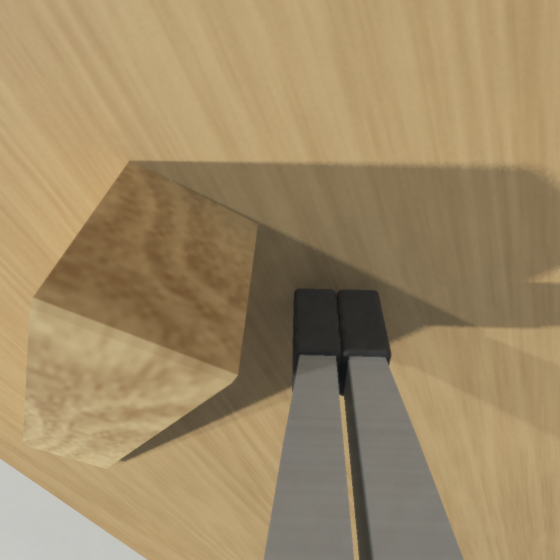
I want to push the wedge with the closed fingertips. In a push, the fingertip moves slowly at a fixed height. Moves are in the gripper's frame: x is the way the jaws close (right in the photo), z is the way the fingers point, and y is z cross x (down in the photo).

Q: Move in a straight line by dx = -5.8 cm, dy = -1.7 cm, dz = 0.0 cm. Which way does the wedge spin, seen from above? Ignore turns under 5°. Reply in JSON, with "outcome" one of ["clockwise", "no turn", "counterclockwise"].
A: {"outcome": "counterclockwise"}

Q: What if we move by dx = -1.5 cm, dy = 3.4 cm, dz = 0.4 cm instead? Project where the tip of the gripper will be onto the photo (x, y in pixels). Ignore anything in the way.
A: (269, 392)
